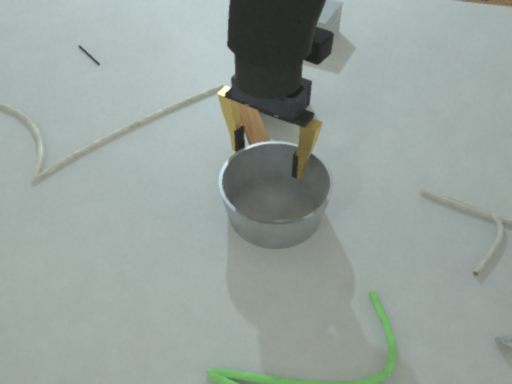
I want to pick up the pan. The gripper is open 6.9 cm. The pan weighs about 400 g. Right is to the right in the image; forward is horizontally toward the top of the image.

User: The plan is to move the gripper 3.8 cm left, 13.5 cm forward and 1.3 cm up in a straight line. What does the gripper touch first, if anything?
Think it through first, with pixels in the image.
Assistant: Path of the gripper's tip: [267, 162] to [236, 84]
Height above the table: 3.1 cm to 4.4 cm
After 1.6 cm, a finger hits the pan at [292, 159].
Answer: The pan
